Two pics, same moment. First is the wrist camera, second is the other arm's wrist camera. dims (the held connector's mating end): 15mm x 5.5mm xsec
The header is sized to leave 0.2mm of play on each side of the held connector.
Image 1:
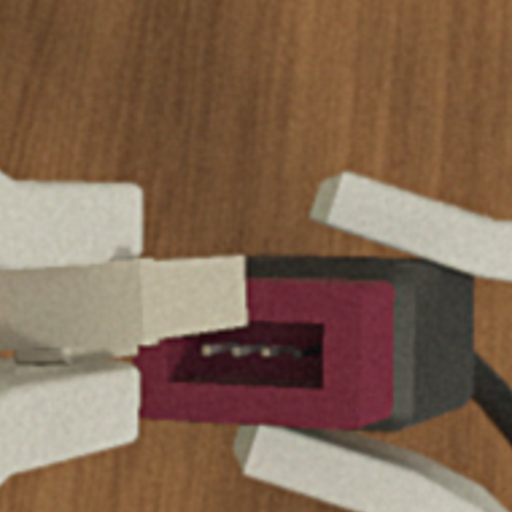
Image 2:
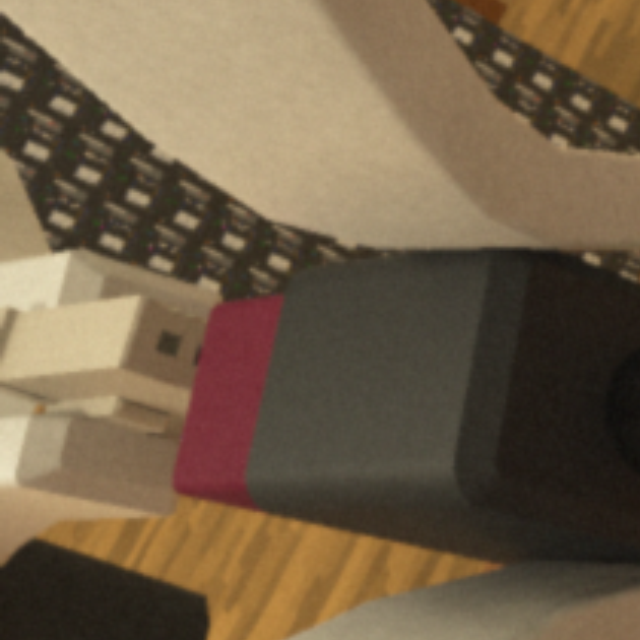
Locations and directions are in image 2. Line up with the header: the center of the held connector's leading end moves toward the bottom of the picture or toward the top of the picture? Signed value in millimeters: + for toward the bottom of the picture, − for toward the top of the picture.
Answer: 6

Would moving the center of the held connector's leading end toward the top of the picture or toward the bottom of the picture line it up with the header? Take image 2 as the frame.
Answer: down

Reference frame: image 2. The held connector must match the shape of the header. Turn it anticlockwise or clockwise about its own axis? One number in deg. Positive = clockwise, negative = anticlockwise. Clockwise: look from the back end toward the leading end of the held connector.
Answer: 4

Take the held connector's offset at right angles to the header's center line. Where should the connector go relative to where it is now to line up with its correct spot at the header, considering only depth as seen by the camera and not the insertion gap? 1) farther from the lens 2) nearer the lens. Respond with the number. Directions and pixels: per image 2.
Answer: 2

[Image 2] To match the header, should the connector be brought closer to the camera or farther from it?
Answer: Closer

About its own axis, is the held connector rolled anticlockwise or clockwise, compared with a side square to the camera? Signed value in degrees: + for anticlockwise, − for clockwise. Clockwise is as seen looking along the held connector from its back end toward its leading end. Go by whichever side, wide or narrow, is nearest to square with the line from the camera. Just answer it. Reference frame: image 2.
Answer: 24

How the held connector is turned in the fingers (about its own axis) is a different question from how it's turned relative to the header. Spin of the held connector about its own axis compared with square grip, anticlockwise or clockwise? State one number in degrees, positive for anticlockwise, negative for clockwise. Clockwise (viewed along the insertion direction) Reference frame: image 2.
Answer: 4
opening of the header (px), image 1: (244, 353)
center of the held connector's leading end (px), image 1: (162, 294)
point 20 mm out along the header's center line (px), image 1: (137, 373)
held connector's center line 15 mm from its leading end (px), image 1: (66, 304)
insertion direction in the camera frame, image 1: [0.29, 0.01, 0.96]
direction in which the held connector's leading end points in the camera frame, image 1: [0.29, 0.01, 0.96]
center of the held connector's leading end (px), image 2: (223, 363)
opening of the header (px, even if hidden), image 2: (337, 433)
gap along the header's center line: 16 mm
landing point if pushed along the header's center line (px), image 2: (356, 349)
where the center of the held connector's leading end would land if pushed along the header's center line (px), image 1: (243, 285)

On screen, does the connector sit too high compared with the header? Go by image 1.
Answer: Yes
